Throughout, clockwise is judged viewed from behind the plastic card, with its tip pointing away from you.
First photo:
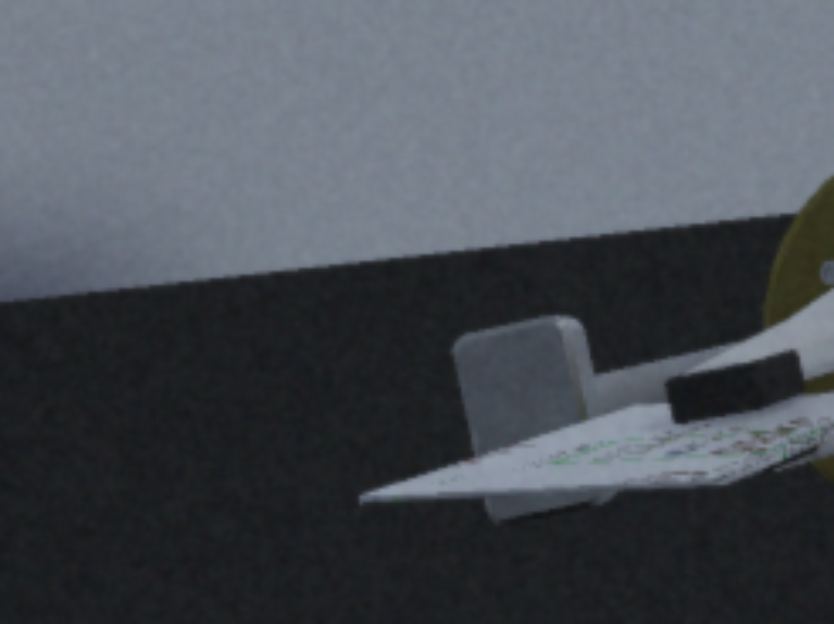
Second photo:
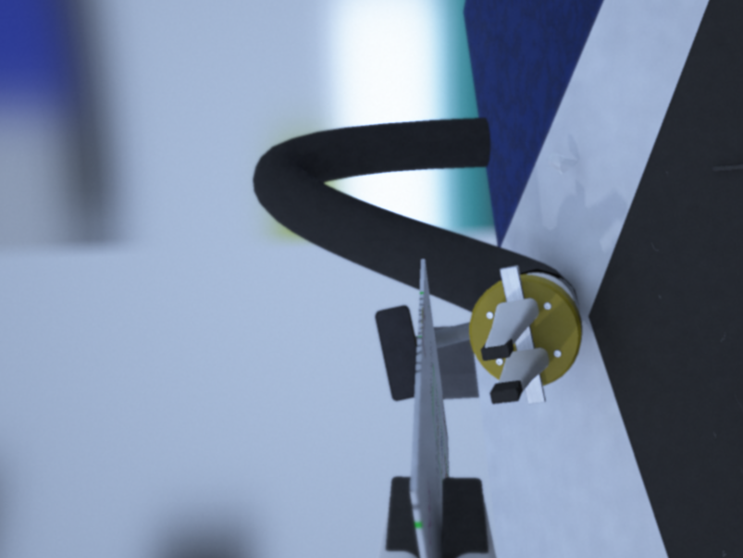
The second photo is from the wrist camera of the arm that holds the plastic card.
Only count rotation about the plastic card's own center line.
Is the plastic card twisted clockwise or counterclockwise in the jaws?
counterclockwise
